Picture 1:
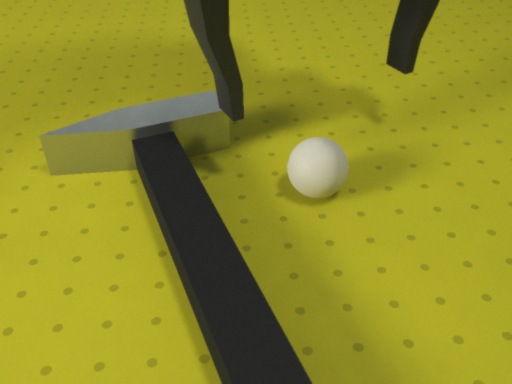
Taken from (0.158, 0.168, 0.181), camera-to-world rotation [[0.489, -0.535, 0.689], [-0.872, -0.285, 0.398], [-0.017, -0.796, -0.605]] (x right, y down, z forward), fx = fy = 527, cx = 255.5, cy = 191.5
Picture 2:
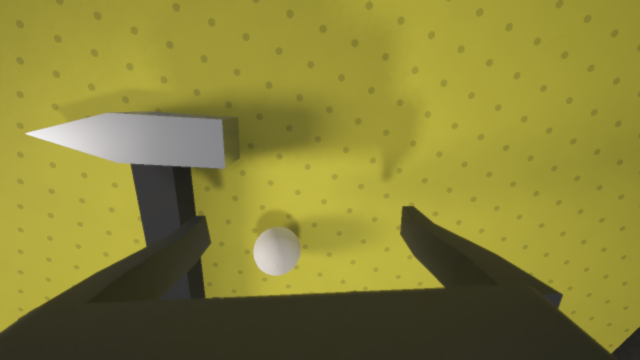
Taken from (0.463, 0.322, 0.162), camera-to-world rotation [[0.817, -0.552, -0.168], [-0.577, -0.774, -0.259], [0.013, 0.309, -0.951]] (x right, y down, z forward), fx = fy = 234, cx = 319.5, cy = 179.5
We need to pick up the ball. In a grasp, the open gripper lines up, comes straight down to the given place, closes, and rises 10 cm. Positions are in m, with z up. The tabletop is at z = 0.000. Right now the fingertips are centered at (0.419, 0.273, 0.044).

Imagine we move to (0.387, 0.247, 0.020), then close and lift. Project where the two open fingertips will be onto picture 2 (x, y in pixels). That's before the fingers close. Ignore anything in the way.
(215, 262) and (367, 255)

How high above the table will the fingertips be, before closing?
0.020 m

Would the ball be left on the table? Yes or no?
No

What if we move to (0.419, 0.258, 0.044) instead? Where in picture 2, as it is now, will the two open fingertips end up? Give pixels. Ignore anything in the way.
(227, 248) and (414, 240)

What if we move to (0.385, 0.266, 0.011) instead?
(201, 238) and (350, 231)
